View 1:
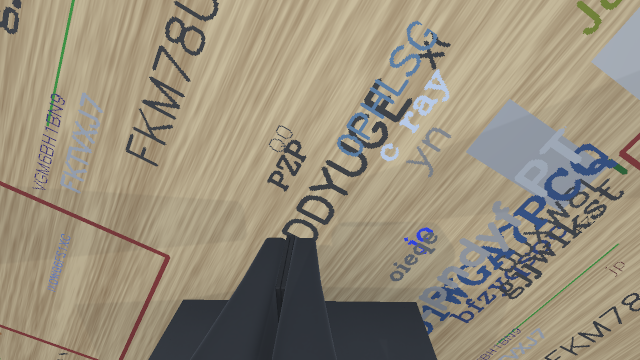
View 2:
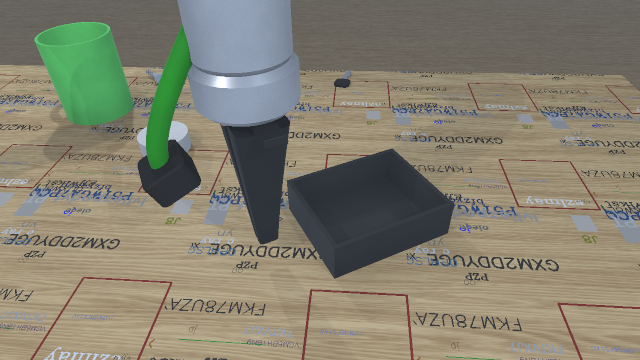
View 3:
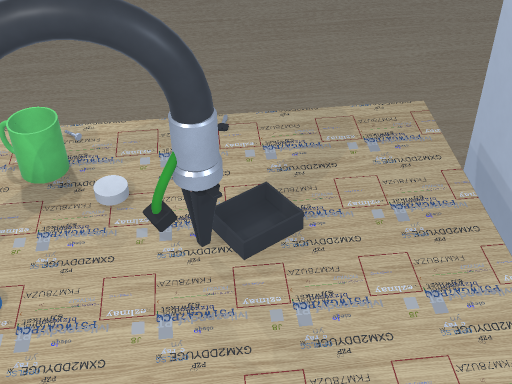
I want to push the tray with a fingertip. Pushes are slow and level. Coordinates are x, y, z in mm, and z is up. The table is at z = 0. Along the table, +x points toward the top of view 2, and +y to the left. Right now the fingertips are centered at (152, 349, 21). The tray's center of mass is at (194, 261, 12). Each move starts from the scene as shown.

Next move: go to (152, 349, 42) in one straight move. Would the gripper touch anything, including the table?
No.

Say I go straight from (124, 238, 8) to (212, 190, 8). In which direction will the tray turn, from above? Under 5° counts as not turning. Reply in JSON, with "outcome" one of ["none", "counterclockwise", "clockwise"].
{"outcome": "counterclockwise"}

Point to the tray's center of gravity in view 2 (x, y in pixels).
(366, 210)

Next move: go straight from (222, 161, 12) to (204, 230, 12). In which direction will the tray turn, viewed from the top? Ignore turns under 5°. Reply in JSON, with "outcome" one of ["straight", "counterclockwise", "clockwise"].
{"outcome": "straight"}

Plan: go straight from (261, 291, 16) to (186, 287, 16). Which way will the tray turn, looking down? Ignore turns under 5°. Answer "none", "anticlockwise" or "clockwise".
anticlockwise

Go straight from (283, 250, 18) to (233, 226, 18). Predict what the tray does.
It slides, and turns clockwise by about 20° (seen from above).

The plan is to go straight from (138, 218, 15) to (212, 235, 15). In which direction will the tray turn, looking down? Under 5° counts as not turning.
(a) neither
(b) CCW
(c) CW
b

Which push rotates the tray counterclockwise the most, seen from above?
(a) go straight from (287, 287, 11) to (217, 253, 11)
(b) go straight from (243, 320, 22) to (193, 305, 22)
(b)

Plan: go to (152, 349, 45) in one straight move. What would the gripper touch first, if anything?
Nothing

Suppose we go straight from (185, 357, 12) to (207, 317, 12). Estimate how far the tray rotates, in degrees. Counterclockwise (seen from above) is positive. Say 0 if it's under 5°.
-9

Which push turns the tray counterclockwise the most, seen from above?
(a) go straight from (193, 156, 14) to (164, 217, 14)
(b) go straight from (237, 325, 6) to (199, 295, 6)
(b)

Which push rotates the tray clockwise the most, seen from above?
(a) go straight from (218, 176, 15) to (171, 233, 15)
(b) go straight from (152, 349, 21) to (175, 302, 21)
(a)
